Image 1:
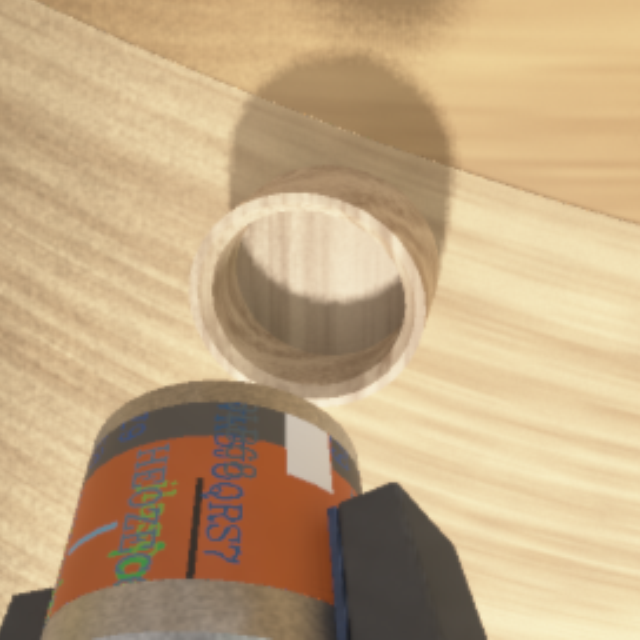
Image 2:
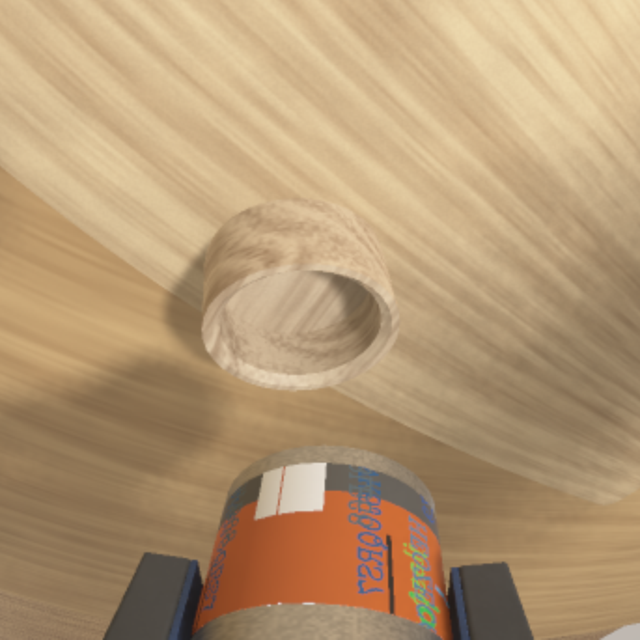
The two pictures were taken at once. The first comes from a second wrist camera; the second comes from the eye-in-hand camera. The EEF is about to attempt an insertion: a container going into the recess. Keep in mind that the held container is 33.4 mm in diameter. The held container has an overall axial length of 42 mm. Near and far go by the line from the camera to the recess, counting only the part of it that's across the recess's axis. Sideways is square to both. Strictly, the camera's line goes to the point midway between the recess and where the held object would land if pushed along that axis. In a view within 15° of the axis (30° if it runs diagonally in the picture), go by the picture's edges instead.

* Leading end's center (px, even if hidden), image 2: (330, 509)

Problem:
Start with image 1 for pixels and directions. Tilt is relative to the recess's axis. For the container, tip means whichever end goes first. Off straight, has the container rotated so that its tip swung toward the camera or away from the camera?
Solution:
Toward the camera

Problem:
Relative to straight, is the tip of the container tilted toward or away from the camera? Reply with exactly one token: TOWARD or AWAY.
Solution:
TOWARD
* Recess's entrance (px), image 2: (301, 333)
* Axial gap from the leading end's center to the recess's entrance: 46.5 mm
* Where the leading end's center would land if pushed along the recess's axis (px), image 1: (314, 332)
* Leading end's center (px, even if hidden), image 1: (225, 463)

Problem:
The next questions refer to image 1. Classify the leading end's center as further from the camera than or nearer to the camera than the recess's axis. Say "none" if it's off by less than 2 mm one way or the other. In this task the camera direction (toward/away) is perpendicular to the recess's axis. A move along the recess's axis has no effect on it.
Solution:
Further
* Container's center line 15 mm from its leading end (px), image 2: (326, 574)
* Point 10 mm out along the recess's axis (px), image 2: (306, 368)
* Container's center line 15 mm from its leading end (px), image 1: (219, 545)
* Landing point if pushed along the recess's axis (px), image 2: (304, 316)
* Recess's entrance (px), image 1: (303, 304)
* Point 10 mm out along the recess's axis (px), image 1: (287, 326)

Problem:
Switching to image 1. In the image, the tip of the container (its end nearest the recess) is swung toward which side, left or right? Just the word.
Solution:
left

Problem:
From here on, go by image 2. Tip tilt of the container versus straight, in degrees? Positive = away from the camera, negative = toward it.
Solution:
+19°

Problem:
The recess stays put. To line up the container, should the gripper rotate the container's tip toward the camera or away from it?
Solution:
Rotate the tip 19° toward the camera.
